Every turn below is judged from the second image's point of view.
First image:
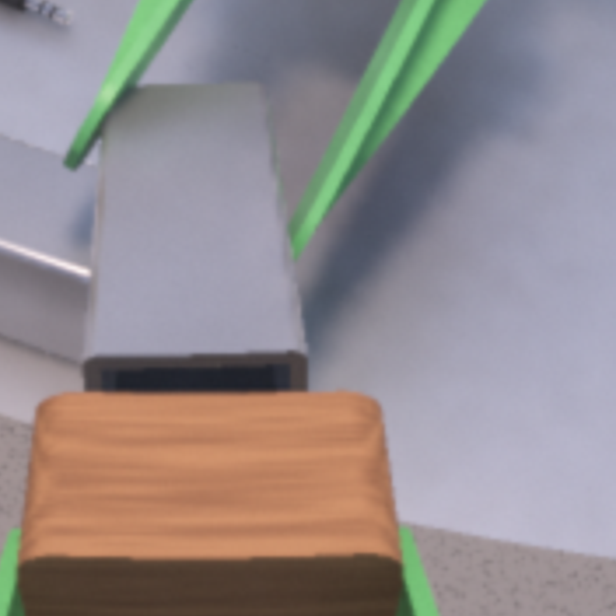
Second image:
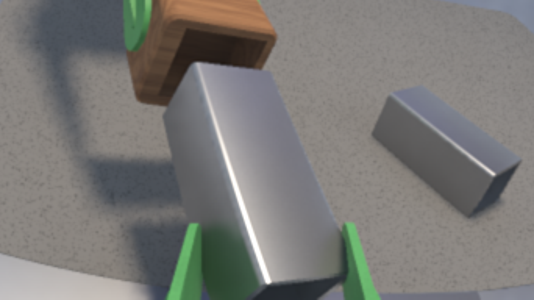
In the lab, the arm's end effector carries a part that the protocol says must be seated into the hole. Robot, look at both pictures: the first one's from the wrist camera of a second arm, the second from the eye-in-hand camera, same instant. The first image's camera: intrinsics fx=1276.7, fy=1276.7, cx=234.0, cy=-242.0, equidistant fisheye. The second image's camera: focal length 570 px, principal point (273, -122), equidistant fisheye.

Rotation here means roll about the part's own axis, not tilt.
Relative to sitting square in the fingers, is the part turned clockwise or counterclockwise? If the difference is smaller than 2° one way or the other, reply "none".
clockwise
